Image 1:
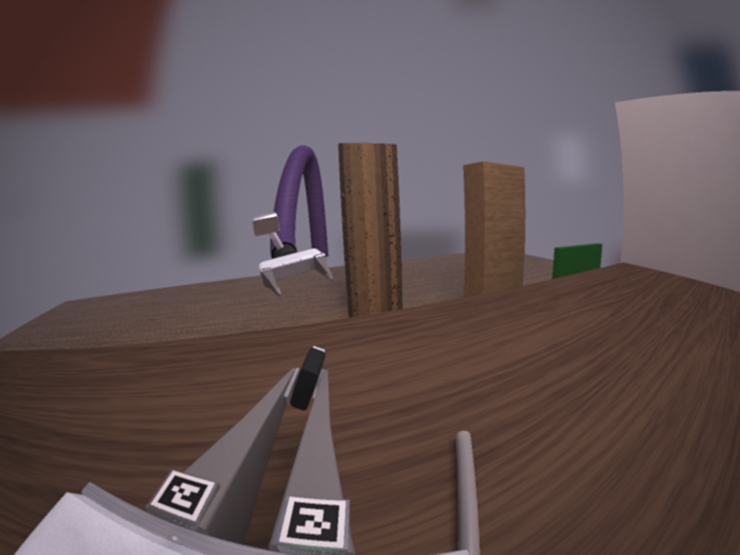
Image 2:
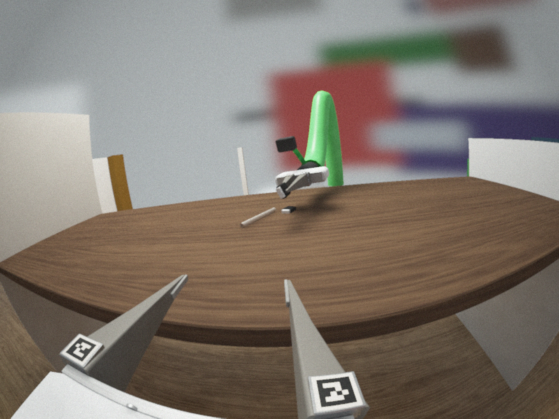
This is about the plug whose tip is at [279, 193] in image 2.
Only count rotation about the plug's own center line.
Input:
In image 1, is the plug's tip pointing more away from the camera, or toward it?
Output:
away
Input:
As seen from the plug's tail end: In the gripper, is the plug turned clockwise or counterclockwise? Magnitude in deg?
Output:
20° clockwise
